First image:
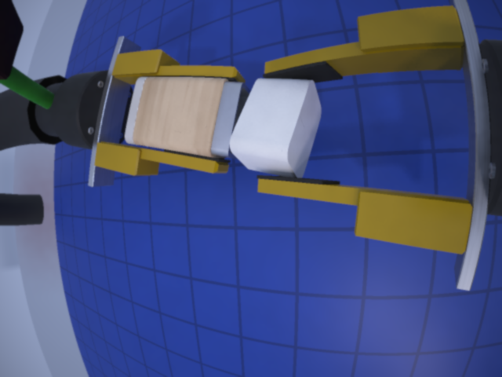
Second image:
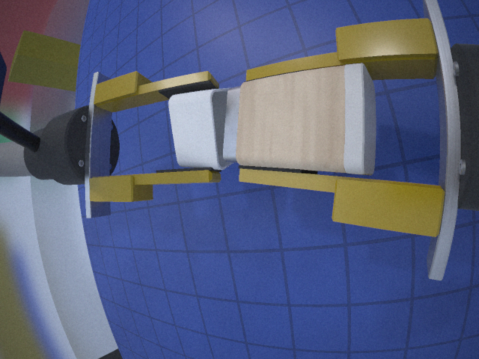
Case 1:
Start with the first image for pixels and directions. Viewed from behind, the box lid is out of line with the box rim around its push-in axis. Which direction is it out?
Clockwise
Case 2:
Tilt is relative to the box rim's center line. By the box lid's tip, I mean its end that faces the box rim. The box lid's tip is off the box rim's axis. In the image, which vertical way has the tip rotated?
Down
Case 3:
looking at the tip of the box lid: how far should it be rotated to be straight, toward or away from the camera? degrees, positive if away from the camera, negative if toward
-14°
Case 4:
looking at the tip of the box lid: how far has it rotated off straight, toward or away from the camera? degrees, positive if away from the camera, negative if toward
+14°
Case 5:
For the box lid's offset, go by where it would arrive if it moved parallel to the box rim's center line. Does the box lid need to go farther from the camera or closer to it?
Farther from the camera, by 2.2 mm.
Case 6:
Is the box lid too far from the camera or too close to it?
Too close to the camera, by 2.2 mm.
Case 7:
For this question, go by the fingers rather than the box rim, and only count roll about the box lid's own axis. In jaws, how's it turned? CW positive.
+22°
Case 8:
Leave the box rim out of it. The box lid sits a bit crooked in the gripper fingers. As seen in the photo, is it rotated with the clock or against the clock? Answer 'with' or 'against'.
with
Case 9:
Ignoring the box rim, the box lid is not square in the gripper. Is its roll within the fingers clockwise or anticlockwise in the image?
Clockwise
